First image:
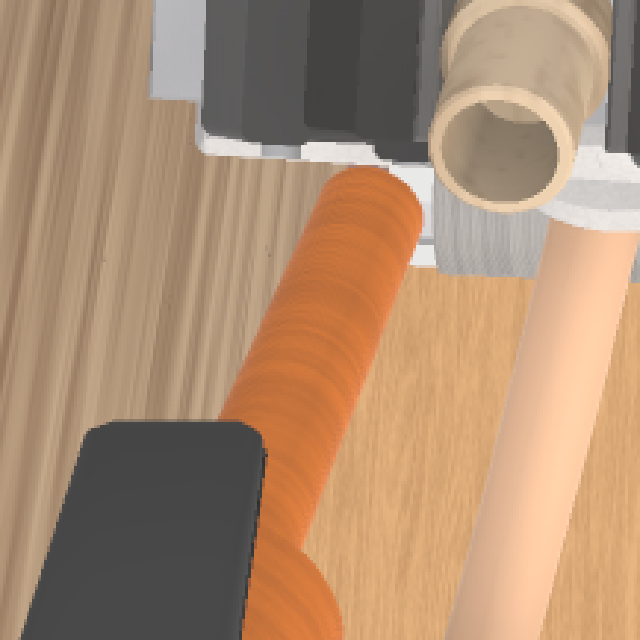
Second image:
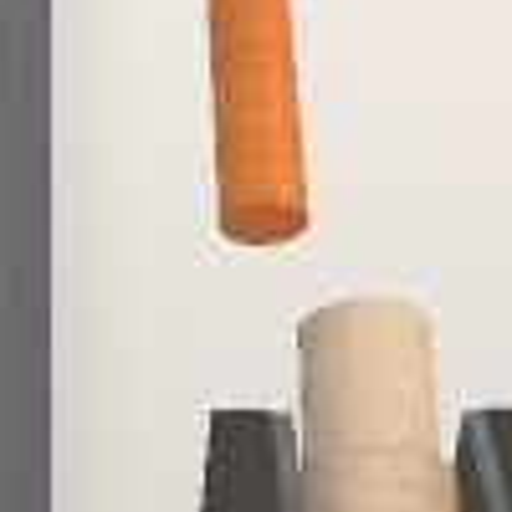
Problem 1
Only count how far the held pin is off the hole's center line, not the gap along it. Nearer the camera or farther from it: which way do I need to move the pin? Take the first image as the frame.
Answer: Nearer the camera.

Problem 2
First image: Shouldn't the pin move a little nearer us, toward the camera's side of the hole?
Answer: Yes

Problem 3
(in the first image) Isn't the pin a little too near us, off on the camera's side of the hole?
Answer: No

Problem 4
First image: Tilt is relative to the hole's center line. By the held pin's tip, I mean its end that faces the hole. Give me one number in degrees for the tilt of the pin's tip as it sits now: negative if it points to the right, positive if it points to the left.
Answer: -2°

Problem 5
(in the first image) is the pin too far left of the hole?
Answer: yes

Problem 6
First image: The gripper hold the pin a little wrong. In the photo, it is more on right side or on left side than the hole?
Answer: Left side

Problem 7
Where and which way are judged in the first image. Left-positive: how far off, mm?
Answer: 9 mm
